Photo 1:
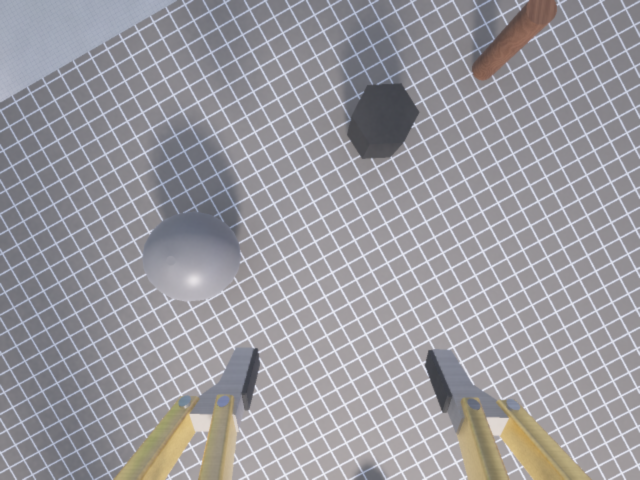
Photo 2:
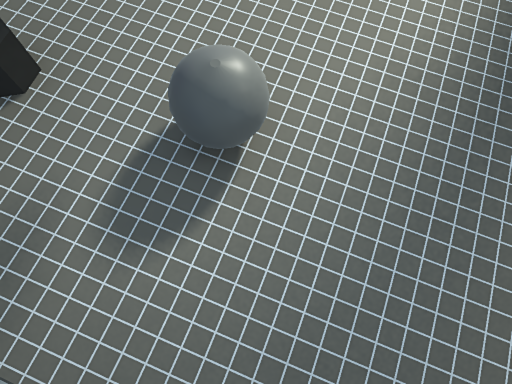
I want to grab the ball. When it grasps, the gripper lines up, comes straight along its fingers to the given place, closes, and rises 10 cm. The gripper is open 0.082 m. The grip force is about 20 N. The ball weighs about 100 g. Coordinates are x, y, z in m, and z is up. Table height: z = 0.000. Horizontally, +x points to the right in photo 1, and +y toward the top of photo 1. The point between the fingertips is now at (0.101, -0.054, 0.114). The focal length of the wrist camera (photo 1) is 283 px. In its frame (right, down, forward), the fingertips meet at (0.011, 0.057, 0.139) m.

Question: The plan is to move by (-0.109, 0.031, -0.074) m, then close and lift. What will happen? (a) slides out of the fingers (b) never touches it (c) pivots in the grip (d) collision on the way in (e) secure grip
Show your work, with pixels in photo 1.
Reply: Open fingertips: (137, 271) and (245, 272)
Their height above the table: 0.040 m
Way in: clear.
The fingers overlap it by 0.024 m from their tips.
Width at the pads: 0.063 m
Once gripped, the pads press on it about 15° from head-on.
Weight: about 100 g
Center of mass: (194, 256)
The pads can hold that.
Answer: e

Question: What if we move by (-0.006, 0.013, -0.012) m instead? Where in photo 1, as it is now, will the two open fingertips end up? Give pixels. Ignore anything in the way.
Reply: (252, 322) and (406, 323)

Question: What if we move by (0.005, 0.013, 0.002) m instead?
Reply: (268, 330) and (437, 331)

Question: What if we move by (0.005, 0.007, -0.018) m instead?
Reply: (275, 329) and (422, 330)

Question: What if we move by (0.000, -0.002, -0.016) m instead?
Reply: (266, 347) and (415, 348)

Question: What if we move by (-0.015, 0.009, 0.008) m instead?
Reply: (223, 344) and (400, 345)

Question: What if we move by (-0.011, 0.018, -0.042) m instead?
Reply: (256, 299) and (384, 300)

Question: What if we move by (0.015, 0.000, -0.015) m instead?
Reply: (293, 343) and (443, 345)
